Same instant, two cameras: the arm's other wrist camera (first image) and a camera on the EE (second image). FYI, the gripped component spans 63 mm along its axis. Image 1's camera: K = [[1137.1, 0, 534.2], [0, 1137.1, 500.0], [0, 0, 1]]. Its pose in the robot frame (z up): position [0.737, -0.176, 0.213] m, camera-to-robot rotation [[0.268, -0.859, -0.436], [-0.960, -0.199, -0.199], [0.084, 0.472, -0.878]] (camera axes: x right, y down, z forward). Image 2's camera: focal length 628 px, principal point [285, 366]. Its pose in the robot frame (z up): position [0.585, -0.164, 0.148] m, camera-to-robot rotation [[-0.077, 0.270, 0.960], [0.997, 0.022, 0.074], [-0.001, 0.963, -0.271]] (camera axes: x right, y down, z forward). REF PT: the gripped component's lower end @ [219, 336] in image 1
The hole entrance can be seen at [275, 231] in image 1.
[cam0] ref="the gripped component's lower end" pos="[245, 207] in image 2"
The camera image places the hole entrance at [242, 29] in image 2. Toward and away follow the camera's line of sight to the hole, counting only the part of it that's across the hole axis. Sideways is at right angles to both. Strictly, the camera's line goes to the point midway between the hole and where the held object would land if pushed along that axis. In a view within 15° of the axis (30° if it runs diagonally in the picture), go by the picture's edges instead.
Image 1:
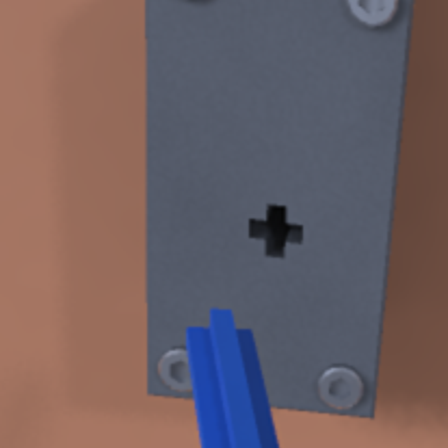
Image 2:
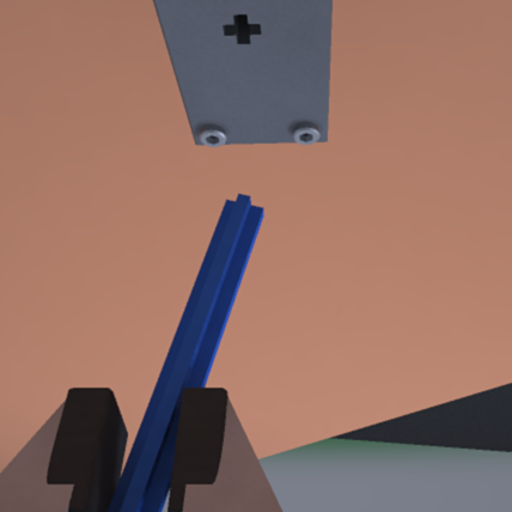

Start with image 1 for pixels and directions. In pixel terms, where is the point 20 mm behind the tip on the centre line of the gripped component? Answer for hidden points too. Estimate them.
[238, 439]

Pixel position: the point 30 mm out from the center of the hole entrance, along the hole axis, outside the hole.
[247, 297]

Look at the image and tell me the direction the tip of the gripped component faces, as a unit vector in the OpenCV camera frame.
[-0.30, -0.62, 0.73]

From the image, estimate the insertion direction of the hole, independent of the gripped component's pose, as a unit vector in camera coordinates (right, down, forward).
[-0.08, -0.47, 0.88]

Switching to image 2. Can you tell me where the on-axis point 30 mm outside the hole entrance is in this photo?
[238, 159]

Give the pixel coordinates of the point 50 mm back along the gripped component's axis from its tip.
[151, 465]

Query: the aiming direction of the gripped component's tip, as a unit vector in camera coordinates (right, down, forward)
[0.26, -0.88, 0.40]

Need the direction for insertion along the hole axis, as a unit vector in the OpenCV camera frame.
[0.00, -0.96, 0.27]

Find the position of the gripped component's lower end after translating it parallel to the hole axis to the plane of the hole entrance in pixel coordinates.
[249, 24]

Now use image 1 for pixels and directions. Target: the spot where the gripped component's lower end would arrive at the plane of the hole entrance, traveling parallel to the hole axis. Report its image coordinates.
[264, 238]

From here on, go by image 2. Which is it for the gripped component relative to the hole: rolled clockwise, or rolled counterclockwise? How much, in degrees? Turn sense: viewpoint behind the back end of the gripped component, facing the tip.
Clockwise, 2°

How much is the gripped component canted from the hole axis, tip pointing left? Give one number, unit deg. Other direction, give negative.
-15

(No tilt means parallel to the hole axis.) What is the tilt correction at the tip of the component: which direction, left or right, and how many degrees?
Left, 15°

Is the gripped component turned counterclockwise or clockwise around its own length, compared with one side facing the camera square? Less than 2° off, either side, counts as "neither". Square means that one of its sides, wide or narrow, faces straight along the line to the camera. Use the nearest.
Counterclockwise

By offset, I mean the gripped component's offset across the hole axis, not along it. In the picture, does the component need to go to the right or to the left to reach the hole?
It needs to go to the left.

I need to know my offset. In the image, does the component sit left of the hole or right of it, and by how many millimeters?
Right of it, 1.4 mm

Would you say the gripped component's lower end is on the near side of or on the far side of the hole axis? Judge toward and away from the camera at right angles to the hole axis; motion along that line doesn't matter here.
Near side

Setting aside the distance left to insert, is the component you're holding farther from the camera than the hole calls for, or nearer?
Nearer

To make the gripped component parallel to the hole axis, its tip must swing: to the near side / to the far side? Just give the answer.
Near side

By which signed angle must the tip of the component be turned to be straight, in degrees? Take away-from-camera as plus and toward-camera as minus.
-8°

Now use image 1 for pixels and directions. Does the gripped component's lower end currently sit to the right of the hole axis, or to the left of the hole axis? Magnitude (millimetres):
Left, 1.0 mm

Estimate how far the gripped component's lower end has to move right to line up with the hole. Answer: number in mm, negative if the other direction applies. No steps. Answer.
1.0
